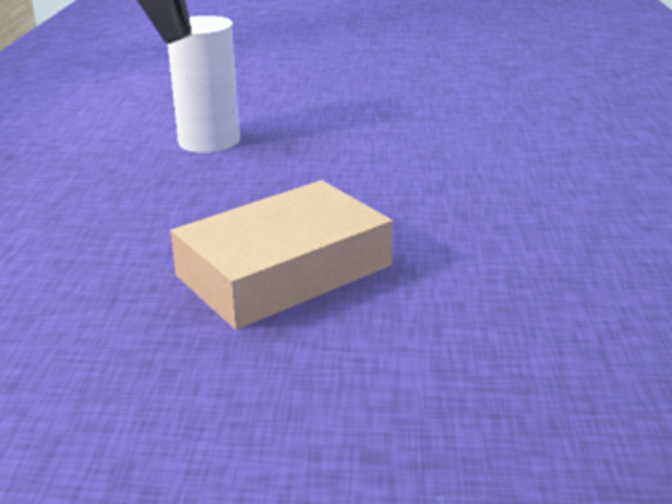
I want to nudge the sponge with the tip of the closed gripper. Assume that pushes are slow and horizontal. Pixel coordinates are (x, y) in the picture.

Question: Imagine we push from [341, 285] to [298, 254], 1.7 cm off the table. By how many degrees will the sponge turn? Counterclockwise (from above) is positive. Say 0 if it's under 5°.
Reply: 0
